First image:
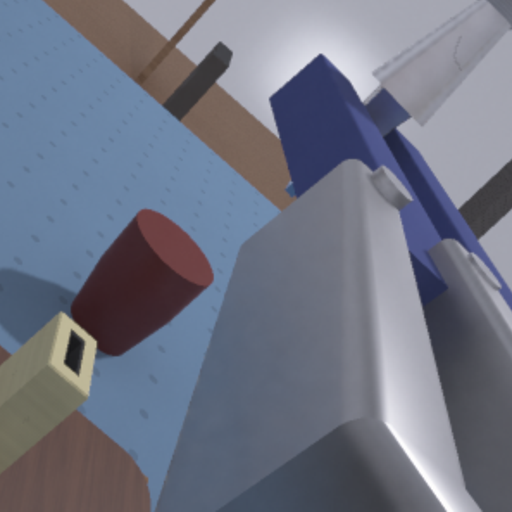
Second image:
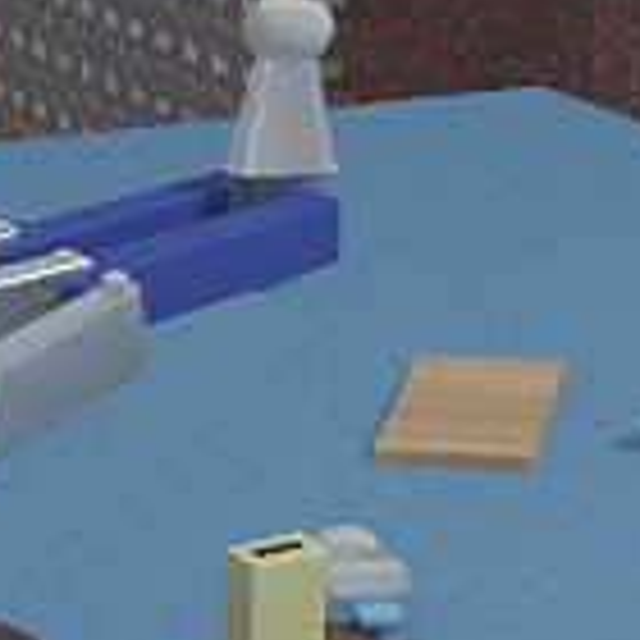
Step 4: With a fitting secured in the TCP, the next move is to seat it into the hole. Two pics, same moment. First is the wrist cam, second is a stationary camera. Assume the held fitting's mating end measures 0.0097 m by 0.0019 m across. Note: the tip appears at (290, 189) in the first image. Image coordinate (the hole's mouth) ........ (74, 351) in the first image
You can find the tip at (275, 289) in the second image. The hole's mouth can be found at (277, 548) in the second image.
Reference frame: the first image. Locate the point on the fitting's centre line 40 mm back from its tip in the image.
(462, 40)
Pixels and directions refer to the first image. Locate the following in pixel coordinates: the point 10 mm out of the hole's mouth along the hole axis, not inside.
(108, 322)
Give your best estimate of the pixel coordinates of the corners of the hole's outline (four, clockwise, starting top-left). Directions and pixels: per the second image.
(250, 551), (295, 540), (304, 546), (259, 556)
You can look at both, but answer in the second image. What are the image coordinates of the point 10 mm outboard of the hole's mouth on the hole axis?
(279, 503)
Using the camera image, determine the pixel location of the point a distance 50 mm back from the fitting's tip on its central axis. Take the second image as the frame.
(287, 38)
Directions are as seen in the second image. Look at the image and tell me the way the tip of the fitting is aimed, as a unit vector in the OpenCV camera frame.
[-0.04, 0.90, 0.44]
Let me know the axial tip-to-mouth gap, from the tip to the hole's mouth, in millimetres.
57 mm
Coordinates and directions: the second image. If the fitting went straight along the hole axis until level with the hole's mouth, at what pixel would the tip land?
(262, 556)
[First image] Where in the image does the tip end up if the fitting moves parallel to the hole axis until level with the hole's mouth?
(79, 373)
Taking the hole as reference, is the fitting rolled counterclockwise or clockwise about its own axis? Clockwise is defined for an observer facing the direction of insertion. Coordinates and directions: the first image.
Clockwise
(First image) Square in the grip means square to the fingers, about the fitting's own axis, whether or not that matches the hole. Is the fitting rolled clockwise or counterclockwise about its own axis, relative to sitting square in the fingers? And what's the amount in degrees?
Clockwise, 25°
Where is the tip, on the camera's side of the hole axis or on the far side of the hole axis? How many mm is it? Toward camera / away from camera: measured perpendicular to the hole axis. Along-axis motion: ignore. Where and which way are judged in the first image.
Camera's side, 4 mm
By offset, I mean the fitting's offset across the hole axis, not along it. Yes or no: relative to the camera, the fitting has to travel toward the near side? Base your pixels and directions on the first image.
No
